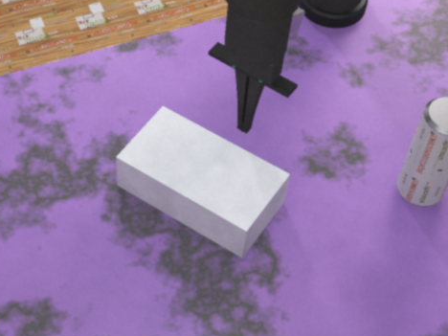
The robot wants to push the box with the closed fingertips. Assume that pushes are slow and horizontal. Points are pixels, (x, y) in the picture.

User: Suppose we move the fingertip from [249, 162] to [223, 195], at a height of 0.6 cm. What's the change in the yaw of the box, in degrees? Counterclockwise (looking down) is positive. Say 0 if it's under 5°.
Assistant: -17
